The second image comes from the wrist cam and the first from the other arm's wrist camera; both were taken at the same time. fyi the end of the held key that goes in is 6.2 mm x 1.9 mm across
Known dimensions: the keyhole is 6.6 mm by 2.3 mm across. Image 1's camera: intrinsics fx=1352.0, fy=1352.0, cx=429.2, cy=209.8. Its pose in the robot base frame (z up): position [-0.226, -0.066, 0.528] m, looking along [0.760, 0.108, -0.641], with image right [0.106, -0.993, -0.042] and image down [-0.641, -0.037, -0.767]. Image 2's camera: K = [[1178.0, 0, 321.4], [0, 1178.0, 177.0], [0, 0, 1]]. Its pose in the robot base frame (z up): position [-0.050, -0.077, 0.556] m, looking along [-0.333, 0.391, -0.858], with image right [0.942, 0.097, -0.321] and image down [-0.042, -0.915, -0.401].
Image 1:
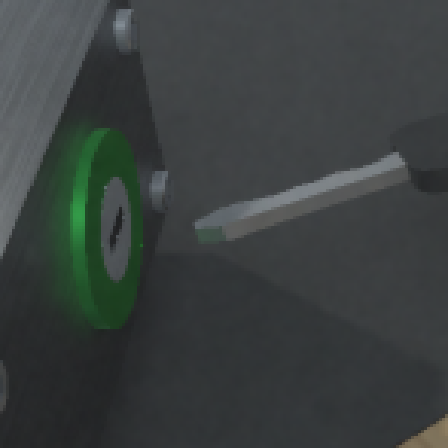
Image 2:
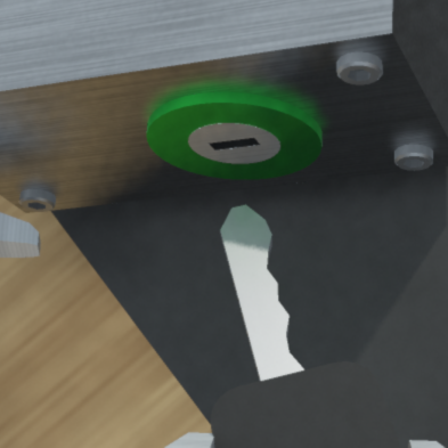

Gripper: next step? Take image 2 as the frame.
Tilt the held key's back end 16° left and 15° away from the camera, pivoting on its tip. Roll it 20° counterclockwise, as seen from its back end. Move the held key 1.2 mm left and 0.9 mm toward the camera. Then slide it straight in.
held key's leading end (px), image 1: (197, 233)
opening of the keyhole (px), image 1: (116, 229)
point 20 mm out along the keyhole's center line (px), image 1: (287, 228)
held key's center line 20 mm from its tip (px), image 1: (359, 179)
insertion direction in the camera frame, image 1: [-1.00, 0.01, 0.06]
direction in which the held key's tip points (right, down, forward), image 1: [-0.94, 0.32, -0.14]
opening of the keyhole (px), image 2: (234, 143)
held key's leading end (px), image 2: (239, 210)
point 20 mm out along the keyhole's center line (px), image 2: (224, 287)
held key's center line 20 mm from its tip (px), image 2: (276, 340)
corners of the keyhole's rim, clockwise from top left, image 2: (208, 142), (254, 137), (260, 144), (215, 150)
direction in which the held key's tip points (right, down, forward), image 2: [-0.26, -0.76, 0.59]
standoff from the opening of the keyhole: 9.1 mm
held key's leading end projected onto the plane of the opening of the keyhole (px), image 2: (243, 147)
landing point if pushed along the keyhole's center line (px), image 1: (119, 233)
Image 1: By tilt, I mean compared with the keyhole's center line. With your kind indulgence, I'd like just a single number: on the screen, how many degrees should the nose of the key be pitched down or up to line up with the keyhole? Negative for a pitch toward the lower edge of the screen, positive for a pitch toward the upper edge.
+18°
